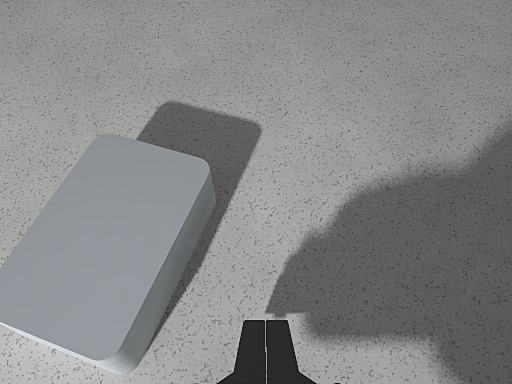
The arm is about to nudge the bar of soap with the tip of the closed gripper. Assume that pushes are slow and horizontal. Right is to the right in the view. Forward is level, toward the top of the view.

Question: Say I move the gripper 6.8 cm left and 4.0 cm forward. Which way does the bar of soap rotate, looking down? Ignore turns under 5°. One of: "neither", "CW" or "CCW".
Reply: neither

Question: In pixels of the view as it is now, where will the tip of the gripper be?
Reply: (104, 234)

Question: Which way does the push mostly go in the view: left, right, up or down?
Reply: left
